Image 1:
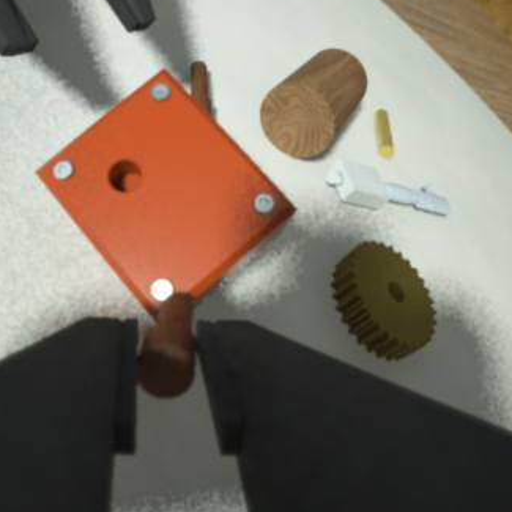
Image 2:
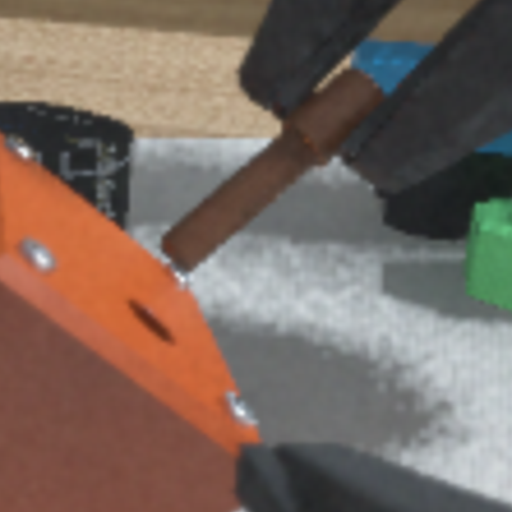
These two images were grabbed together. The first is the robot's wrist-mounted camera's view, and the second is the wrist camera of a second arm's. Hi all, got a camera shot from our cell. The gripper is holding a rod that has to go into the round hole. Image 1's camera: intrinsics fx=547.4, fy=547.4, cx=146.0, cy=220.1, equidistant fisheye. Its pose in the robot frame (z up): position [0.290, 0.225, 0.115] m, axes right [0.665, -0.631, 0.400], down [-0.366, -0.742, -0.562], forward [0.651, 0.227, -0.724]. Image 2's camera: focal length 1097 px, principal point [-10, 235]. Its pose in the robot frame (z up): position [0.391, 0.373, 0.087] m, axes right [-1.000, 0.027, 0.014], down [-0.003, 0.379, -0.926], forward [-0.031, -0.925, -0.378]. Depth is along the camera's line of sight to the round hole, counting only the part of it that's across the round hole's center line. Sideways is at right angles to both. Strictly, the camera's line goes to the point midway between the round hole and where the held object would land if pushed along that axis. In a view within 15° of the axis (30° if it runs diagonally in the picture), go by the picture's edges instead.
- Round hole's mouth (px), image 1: [124, 175]
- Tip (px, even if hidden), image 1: [177, 306]
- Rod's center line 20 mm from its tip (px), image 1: [171, 336]
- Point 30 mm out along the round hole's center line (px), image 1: [98, 124]
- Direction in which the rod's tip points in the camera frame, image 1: [0.11, -0.11, 0.99]
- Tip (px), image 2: [170, 259]
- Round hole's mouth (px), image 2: [151, 320]
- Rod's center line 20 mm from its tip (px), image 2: [278, 166]
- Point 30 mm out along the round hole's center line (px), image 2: [345, 122]
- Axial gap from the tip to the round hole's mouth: 0.0008 m
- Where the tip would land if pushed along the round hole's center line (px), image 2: [166, 263]
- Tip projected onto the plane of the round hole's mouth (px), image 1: [178, 306]

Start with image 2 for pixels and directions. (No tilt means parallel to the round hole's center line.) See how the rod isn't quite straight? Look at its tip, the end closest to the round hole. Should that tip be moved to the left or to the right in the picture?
Right

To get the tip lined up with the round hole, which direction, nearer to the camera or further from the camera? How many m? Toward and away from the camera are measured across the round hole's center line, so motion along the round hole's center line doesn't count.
0.0306 m nearer

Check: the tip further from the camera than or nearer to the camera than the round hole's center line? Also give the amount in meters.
0.0306 m further

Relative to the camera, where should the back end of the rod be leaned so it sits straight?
Toward the camera

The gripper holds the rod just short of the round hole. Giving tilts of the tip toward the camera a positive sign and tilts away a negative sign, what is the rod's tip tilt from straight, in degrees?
+17.5°
